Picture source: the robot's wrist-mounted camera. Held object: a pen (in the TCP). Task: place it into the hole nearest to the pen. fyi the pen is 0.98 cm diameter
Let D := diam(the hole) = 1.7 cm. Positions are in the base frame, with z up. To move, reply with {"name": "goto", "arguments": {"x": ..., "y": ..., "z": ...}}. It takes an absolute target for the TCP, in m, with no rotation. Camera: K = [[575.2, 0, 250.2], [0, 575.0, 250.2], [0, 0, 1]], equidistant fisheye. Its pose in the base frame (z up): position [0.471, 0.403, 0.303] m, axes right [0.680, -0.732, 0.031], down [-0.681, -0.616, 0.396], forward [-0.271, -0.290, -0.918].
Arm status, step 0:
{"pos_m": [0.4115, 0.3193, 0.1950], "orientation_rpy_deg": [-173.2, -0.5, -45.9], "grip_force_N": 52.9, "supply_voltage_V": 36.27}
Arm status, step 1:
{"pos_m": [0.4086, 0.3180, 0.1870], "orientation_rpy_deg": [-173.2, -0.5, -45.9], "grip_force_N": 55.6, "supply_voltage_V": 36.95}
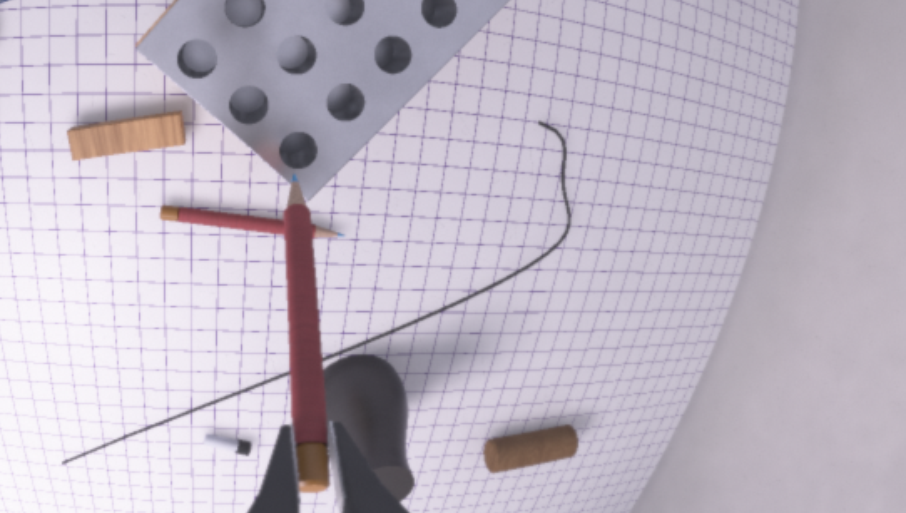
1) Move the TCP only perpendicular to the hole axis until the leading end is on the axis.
{"name": "goto", "arguments": {"x": 0.4132, "y": 0.3149, "z": 0.1870}}

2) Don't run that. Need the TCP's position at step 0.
[0.4115, 0.3193, 0.1950]
